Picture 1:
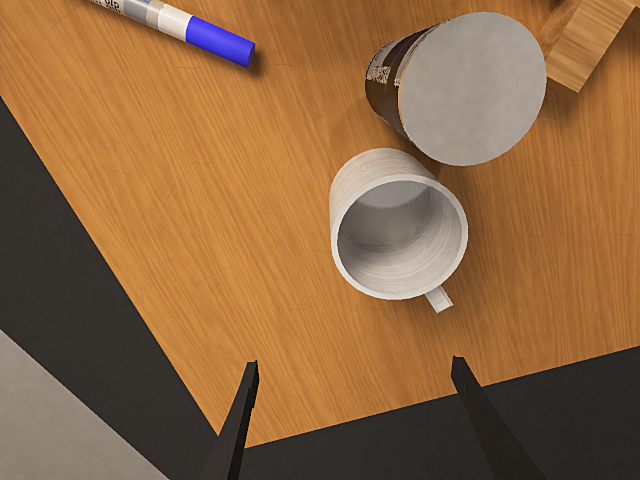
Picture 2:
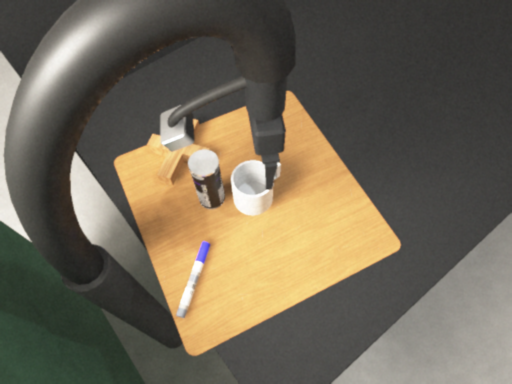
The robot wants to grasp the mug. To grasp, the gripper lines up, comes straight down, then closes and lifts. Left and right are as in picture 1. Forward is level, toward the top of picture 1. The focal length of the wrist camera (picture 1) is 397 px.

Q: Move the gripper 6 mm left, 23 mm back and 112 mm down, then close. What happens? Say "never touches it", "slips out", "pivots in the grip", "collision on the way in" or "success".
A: collision on the way in
